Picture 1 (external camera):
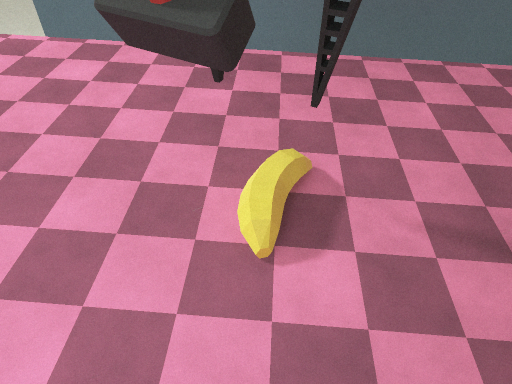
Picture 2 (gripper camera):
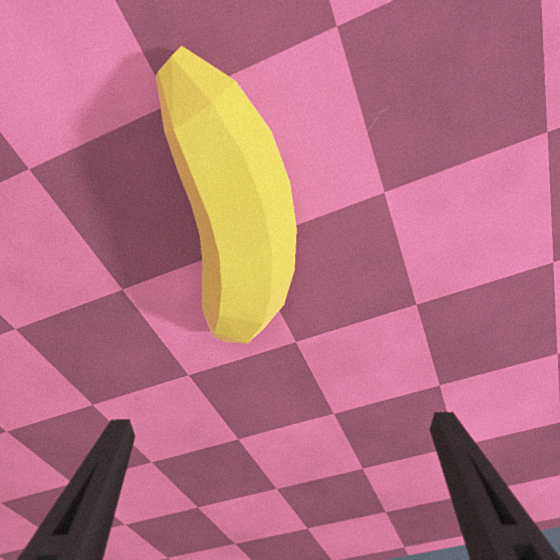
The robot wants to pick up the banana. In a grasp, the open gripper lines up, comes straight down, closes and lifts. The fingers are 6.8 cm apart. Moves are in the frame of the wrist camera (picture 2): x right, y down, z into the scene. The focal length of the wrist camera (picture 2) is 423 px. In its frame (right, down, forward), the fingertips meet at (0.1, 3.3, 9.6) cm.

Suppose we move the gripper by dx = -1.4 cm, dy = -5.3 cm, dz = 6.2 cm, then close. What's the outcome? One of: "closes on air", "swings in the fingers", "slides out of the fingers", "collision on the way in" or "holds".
holds
